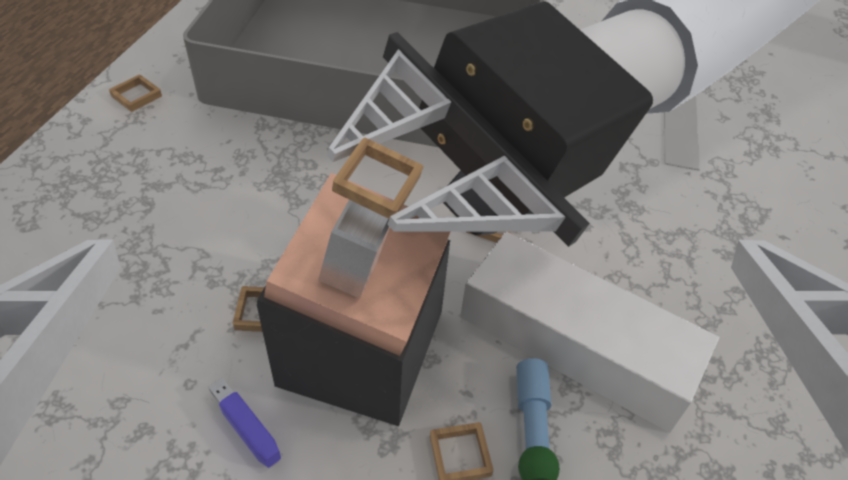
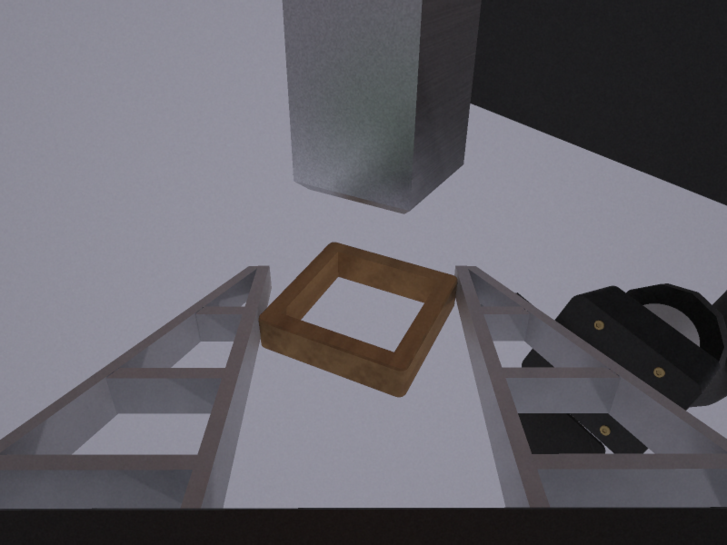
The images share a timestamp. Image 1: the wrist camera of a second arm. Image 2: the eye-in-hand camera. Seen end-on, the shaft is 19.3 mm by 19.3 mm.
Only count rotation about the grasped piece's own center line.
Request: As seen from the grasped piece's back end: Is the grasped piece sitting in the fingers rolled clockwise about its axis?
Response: no

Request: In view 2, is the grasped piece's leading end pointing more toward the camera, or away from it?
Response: toward
